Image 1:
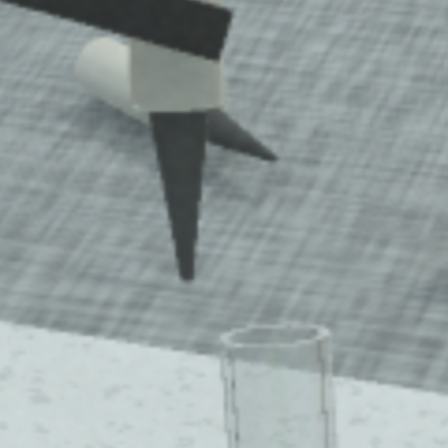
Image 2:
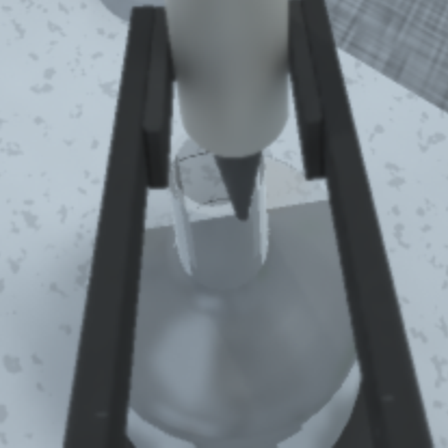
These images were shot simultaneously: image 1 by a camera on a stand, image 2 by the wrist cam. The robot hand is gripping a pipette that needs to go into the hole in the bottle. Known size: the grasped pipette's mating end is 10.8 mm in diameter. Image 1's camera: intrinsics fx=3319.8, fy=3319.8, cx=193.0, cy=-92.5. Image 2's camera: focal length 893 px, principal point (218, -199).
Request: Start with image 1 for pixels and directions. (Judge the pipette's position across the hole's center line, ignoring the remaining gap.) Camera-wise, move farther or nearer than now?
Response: Farther
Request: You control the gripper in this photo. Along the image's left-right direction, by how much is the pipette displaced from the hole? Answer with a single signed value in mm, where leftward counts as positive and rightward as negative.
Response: +14.5 mm
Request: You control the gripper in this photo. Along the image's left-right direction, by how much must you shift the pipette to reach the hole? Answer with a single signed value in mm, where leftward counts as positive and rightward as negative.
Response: -14.5 mm
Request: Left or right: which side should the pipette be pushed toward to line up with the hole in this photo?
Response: right
